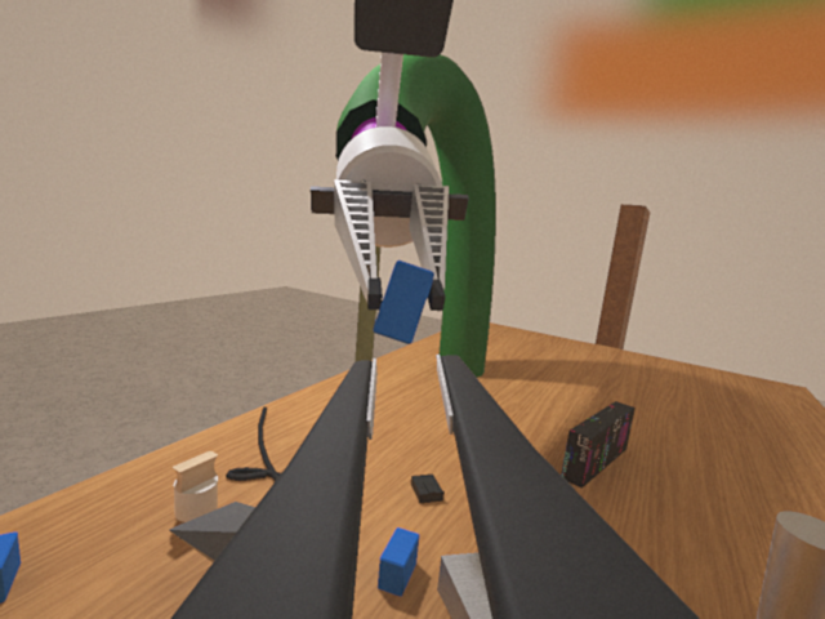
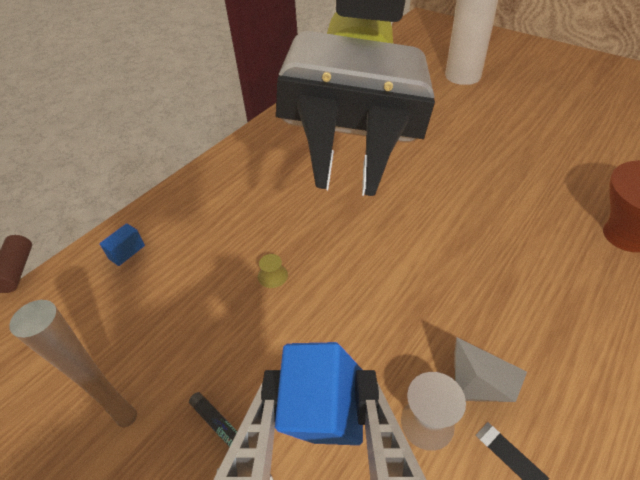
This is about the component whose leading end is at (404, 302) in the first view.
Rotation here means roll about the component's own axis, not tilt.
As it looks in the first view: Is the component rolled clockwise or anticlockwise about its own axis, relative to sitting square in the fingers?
Clockwise
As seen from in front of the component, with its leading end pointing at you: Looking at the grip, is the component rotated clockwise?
Yes
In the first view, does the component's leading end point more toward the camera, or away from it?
Toward
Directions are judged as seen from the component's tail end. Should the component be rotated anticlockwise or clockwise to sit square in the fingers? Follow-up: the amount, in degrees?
18° clockwise
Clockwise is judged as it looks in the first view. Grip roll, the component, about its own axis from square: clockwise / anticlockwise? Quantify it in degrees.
18° clockwise
